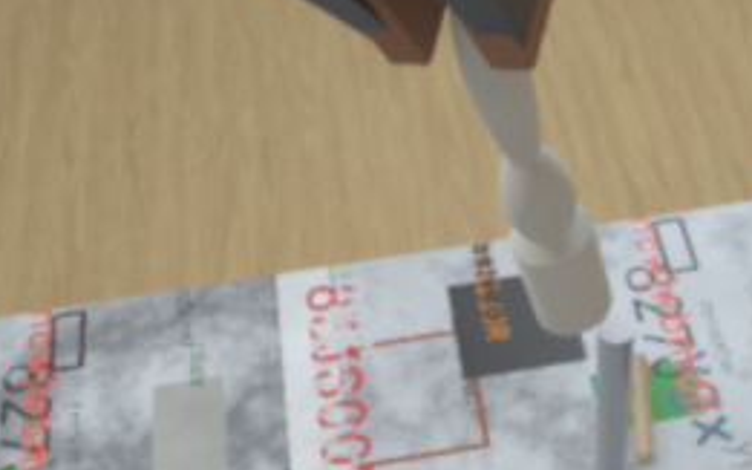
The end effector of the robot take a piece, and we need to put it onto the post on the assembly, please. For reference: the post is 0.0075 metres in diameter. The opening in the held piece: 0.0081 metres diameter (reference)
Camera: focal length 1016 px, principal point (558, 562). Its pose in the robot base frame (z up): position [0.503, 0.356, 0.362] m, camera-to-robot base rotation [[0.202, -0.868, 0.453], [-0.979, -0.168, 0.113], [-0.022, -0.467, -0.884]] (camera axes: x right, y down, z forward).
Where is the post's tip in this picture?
(616, 328)
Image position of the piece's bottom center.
(574, 304)
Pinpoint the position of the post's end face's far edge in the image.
(616, 313)
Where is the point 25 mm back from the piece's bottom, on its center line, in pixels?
(542, 209)
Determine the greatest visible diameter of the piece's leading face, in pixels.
79
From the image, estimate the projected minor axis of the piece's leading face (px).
60
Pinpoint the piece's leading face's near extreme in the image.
(574, 336)
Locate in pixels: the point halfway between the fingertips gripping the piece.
(474, 15)
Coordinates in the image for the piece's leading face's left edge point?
(536, 309)
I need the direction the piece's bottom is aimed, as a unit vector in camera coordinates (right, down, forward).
[0.23, 0.43, 0.87]
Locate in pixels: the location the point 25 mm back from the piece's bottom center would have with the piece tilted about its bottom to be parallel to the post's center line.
(573, 203)
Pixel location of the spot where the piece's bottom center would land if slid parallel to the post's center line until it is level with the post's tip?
(574, 321)
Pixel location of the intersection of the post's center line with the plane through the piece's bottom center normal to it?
(616, 311)
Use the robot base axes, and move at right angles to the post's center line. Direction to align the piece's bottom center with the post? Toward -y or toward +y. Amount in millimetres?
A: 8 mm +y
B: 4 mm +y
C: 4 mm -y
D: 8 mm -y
D
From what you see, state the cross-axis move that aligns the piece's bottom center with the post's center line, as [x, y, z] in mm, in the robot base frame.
[-0.2, -8.2, 0.0]
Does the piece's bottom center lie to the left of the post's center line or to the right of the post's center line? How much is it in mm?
8 mm left
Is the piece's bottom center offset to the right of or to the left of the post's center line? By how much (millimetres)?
8 mm left
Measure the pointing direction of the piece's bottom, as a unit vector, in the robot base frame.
[0.07, -0.20, -0.98]
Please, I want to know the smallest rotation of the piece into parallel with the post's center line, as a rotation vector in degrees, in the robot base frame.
[12, 4, 0]
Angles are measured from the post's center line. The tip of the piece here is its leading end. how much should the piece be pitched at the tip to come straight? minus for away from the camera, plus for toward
+2°
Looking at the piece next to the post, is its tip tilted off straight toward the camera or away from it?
Its tip is tilted off away from the camera.
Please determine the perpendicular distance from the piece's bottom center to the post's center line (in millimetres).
8
